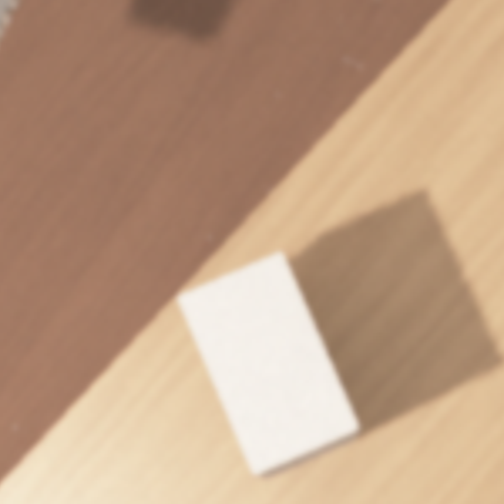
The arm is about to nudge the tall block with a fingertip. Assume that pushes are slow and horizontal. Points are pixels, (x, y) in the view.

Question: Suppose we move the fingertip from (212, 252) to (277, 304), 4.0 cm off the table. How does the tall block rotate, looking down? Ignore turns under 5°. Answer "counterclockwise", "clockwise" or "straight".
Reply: clockwise
